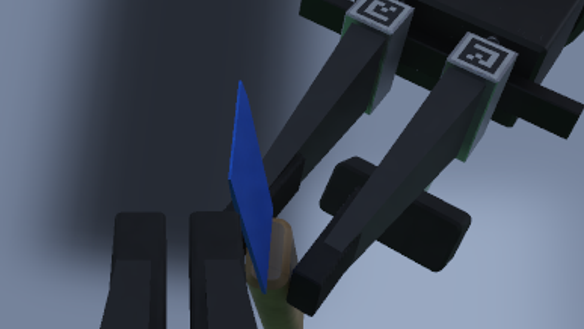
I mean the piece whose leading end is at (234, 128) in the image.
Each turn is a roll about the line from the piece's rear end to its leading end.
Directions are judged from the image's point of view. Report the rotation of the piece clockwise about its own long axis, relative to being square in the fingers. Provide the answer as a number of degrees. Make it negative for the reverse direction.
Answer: -28

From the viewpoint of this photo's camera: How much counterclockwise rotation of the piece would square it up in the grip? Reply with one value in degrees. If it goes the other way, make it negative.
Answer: -28
